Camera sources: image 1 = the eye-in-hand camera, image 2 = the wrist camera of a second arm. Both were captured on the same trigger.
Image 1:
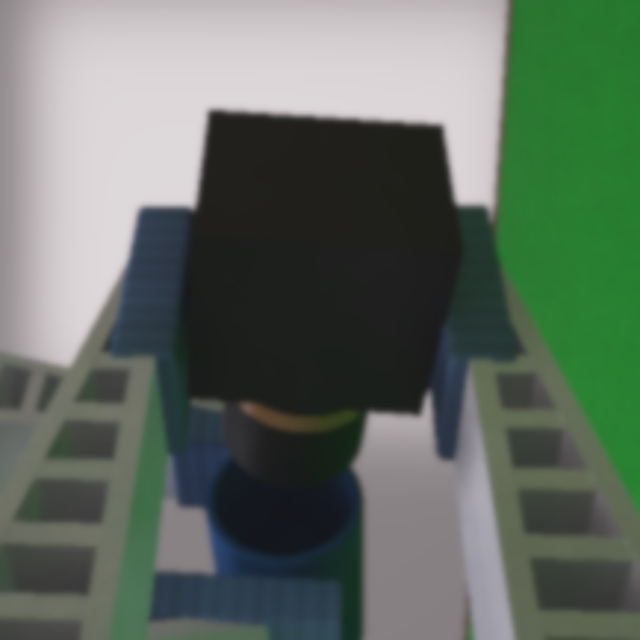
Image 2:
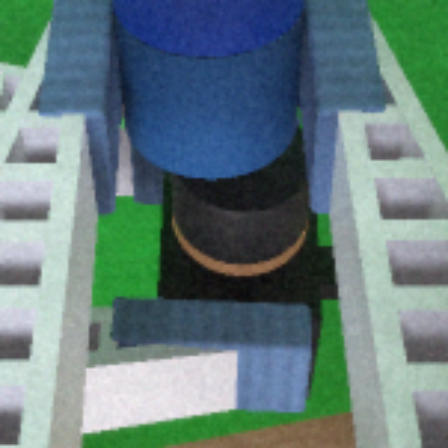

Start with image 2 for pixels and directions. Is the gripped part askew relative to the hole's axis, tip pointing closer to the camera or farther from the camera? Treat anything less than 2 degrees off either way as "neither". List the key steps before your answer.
Tip at (242, 154)
30 mm back along its center line: (237, 260)
If it were straight, that would be at (241, 281)
The difference has a component of 19.4 px farther from the camera
At about 4.95 px/mm, that's 19.4 / 4.95 = 3.9 mm
Its tail end leans asin(3.9 / 30) = 7° that way, so its tip points closer to the camera
So: Closer
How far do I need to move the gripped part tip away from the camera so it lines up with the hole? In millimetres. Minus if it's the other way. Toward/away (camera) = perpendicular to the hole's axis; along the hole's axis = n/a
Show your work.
Image 2: tip at (242, 154), hole at (210, 115)
Image 1: tip at (291, 433), hole at (283, 496)
Let g be the gap along the axis, d the offset away from image 2's camera, and s the offset to the right in image 2
s ≈ 4.5 mm
In image 2 it looks 5.6 mm out along the axis: 0.71 g - 0.7 d + 0.01 s = 5.6
In image 1 it looks 2.1 mm across the axis (right is positive): 0.99 d + 0.1 s = 2.1
Solving: g = 9.5 mm, d = 1.7 mm
So: -1.7
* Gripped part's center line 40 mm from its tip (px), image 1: (318, 229)
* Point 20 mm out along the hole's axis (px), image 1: (276, 408)
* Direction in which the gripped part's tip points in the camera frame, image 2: [-0.06, -0.68, -0.73]
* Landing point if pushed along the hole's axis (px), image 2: (242, 107)
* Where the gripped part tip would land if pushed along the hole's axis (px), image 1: (294, 473)
